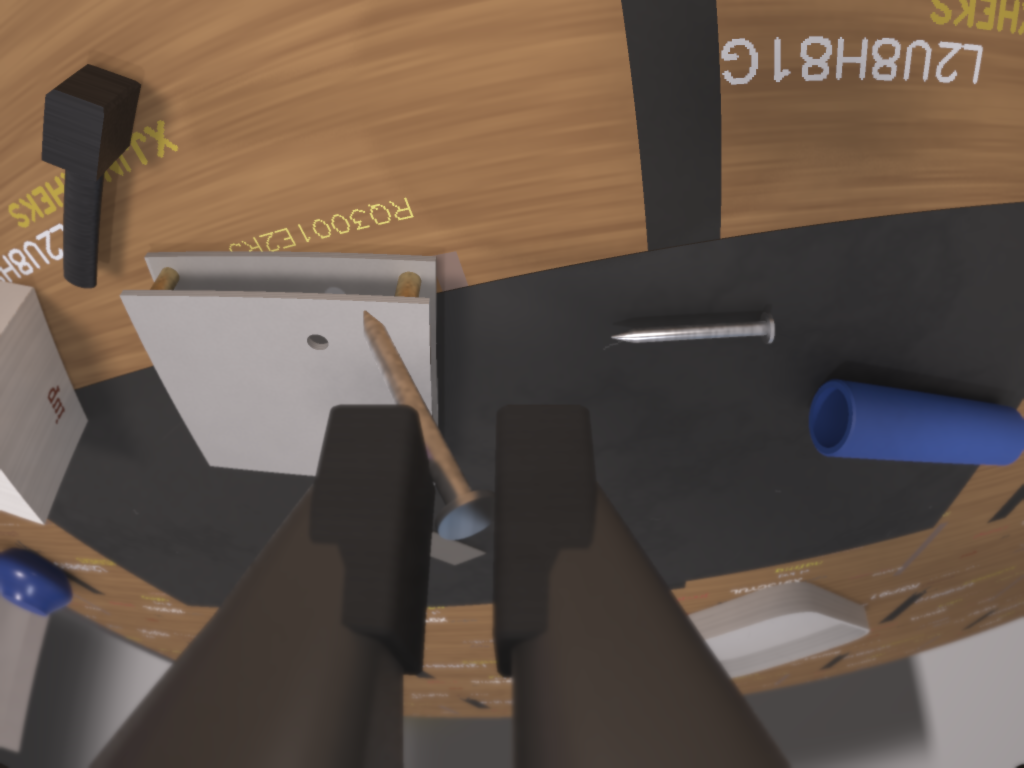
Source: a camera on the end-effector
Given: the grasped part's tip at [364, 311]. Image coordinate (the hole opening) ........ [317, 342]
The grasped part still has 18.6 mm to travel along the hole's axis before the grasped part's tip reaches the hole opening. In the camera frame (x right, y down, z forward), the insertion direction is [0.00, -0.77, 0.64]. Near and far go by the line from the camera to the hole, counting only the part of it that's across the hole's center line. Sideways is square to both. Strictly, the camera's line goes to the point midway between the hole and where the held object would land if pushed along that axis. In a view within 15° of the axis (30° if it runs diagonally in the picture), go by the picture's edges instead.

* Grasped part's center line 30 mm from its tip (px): [440, 462]
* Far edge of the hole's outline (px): [315, 349]
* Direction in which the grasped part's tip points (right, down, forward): [-0.46, -0.66, 0.59]
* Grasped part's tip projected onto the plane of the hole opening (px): [384, 238]
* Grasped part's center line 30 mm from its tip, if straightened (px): [324, 488]
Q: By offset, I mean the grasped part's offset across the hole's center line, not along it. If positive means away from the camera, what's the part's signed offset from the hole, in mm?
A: -30.9 mm
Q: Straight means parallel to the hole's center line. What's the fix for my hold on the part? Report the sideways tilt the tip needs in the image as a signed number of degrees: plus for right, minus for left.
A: 24°
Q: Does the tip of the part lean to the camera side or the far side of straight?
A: It leans to the far side, by 14°.
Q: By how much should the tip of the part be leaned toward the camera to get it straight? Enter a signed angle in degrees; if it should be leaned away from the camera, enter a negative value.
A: 14°
